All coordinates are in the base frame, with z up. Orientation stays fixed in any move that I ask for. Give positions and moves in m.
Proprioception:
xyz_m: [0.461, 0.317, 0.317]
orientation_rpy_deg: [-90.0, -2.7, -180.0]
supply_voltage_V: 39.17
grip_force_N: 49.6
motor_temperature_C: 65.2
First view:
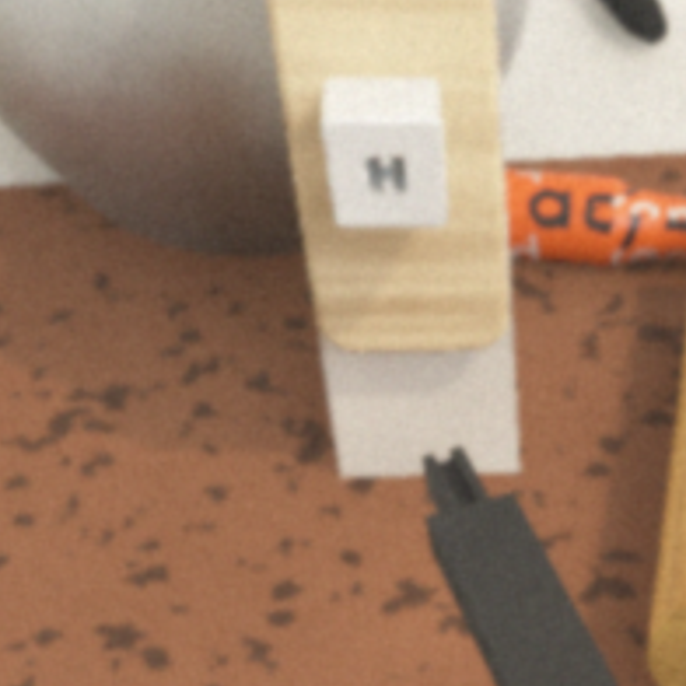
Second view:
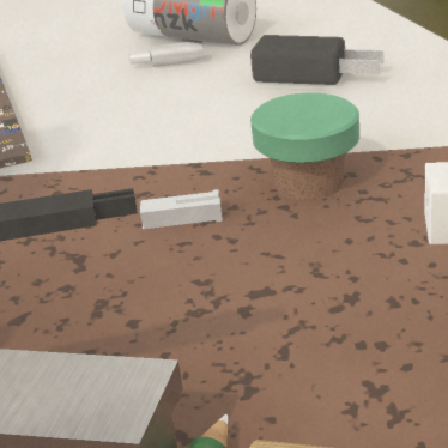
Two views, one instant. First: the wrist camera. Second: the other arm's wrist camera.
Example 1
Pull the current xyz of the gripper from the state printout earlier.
[0.461, 0.317, 0.317]
